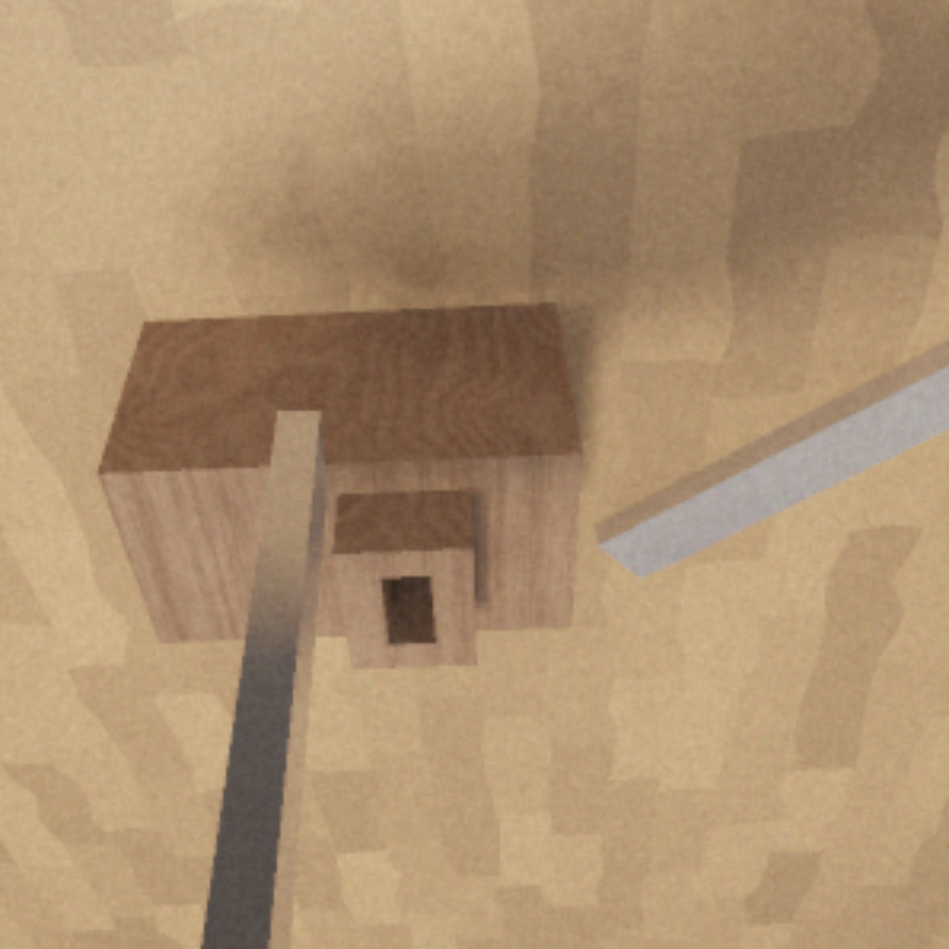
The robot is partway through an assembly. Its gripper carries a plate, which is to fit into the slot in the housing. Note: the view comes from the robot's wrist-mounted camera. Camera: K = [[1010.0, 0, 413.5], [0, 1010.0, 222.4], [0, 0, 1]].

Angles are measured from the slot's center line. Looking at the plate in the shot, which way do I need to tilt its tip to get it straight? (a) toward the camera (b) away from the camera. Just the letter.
a

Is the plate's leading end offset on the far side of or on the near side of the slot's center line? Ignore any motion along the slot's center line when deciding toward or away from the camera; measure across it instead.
Near side

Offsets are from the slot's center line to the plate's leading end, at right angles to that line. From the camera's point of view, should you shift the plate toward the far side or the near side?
The far side
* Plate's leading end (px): [303, 454]
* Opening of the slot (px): [409, 612]
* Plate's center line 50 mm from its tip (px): [257, 870]
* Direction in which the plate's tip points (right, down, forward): [-0.01, -0.57, 0.82]
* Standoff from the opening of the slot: 3 mm
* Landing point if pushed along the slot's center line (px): [304, 438]
